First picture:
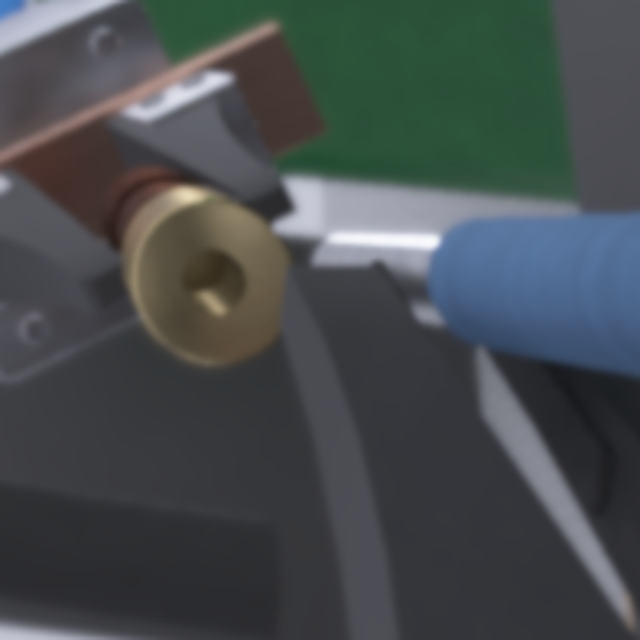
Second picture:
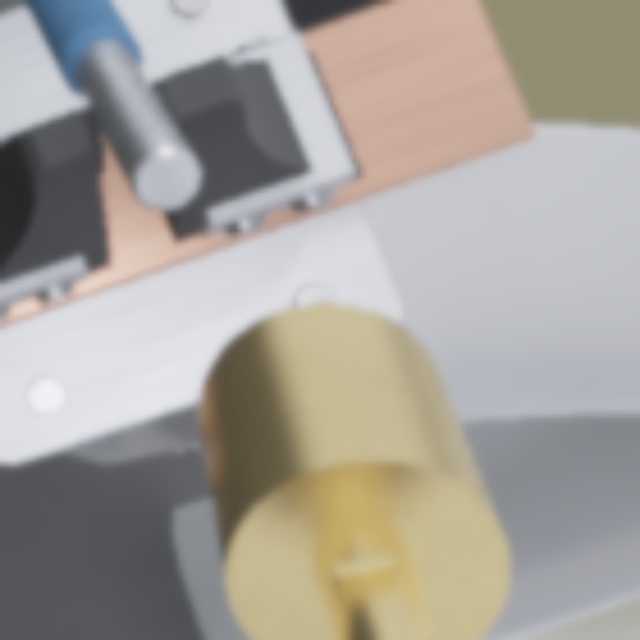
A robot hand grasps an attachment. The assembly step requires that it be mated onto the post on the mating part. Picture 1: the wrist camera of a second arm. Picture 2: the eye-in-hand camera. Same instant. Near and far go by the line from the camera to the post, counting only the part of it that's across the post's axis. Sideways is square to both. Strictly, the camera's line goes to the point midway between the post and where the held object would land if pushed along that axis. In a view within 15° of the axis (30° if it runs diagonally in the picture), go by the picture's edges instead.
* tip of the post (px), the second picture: [166, 181]
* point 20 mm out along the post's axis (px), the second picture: [228, 294]
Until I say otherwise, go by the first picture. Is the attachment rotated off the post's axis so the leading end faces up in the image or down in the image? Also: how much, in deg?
down, 5°
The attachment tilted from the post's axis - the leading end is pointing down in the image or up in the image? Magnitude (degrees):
down, 5°
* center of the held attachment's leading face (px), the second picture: [318, 404]
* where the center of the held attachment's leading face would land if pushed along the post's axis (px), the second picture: [195, 189]
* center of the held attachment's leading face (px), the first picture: [214, 281]
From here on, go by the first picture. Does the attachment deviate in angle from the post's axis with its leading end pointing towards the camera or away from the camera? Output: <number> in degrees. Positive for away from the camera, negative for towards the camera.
-8
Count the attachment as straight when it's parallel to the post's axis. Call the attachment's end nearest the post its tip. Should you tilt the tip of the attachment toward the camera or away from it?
away
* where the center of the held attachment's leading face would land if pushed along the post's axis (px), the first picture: [323, 294]
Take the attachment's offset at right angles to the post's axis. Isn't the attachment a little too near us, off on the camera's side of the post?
Yes
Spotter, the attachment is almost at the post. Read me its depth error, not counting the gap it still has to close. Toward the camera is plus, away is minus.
+2 mm
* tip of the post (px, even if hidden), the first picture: [347, 272]
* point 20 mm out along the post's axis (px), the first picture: [274, 266]
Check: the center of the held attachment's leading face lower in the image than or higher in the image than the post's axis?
lower
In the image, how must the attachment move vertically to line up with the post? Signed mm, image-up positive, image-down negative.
+2 mm
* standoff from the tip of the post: 35 mm
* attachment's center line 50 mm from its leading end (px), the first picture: [172, 238]
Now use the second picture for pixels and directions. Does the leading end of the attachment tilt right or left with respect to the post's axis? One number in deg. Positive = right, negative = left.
7
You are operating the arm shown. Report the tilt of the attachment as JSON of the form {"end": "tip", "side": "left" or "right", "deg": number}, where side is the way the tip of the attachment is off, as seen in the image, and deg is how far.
{"end": "tip", "side": "right", "deg": 7}
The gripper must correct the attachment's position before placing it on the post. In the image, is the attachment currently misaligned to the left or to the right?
To the right
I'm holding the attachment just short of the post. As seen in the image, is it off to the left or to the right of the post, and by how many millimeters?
To the right, 2 mm
